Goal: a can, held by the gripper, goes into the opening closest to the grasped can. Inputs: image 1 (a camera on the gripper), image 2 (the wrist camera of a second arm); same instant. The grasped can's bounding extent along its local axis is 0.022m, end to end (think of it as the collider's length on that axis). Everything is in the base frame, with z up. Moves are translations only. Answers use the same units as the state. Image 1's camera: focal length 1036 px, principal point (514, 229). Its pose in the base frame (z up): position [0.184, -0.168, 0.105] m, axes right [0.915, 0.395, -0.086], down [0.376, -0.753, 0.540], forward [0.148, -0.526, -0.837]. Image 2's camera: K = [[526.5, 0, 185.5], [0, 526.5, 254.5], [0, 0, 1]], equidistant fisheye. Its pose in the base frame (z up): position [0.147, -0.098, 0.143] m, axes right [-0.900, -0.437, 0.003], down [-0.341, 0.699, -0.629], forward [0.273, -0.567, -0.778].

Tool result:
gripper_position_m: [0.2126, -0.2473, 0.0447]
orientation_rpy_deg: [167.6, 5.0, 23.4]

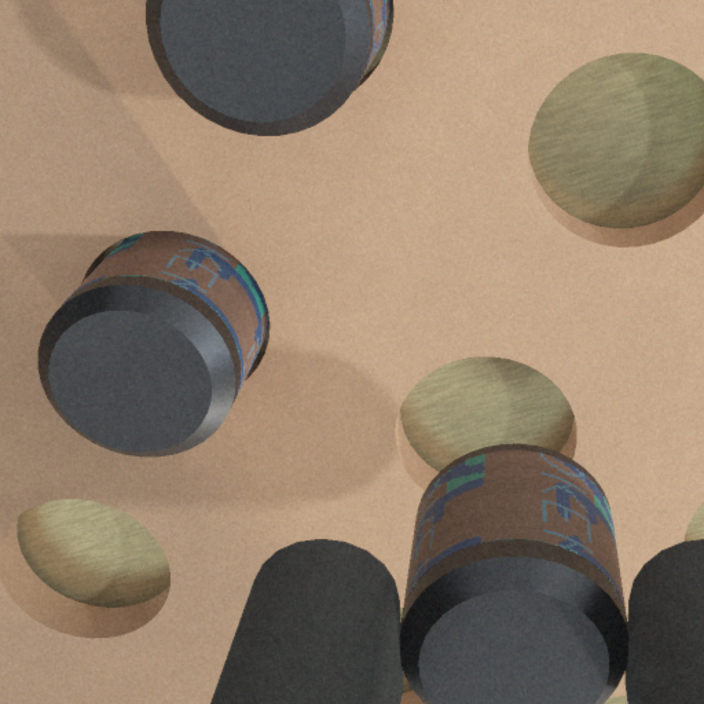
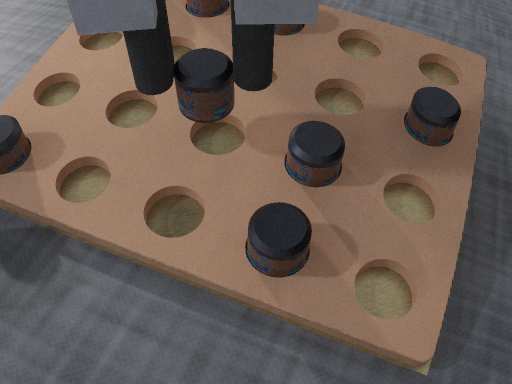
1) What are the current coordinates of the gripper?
[0.2126, -0.2473, 0.0447]
